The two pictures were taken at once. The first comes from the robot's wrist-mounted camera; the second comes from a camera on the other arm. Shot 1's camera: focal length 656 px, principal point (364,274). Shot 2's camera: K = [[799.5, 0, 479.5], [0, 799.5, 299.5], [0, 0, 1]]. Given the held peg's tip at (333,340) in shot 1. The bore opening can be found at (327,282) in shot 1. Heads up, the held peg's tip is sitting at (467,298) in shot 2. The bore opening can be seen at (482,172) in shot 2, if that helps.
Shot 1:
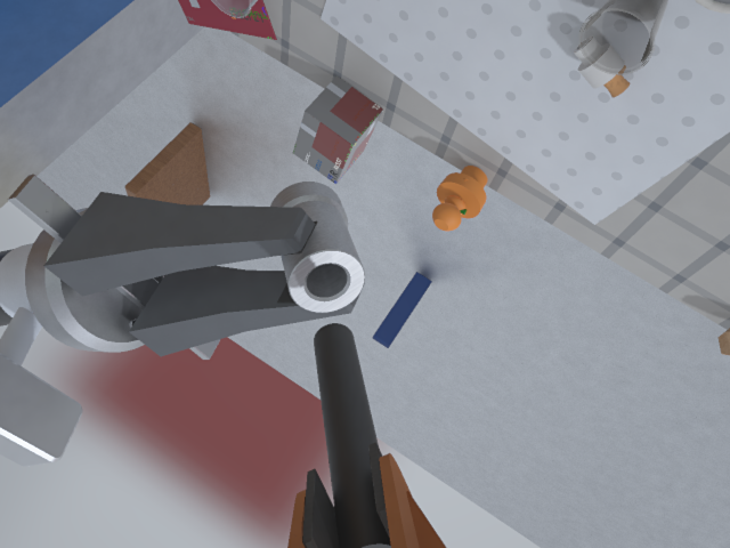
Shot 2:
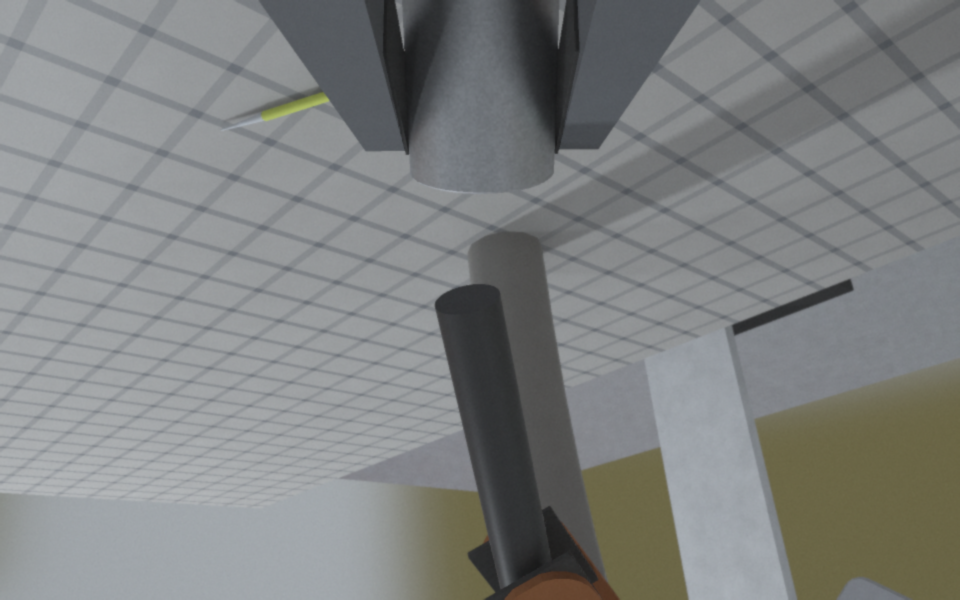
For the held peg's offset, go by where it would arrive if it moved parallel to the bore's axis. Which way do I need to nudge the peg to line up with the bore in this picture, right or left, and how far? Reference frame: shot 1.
Right, 3.5 mm
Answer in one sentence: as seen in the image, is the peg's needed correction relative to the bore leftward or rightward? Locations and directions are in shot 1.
Its needed correction is rightward.
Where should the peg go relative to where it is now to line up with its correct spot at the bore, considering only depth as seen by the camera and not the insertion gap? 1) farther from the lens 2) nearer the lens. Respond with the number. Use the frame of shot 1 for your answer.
2
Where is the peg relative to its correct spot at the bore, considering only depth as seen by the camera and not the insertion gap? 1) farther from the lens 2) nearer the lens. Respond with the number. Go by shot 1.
1
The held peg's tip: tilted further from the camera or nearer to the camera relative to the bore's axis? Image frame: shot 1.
further
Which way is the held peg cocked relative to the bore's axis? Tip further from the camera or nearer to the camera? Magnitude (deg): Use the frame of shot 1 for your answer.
further, 9.4°
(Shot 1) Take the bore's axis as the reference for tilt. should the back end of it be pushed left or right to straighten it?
right
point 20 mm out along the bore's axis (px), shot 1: (339,320)
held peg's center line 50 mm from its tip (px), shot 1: (353,454)
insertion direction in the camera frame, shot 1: [-0.23, -0.57, 0.78]
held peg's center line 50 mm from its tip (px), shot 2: (511,506)
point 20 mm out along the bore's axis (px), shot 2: (482,273)
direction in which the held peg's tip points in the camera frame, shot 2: [-0.18, -0.89, -0.42]
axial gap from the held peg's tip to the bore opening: 22.9 mm
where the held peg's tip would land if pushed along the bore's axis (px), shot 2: (465,180)
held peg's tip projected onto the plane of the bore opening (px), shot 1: (320,295)
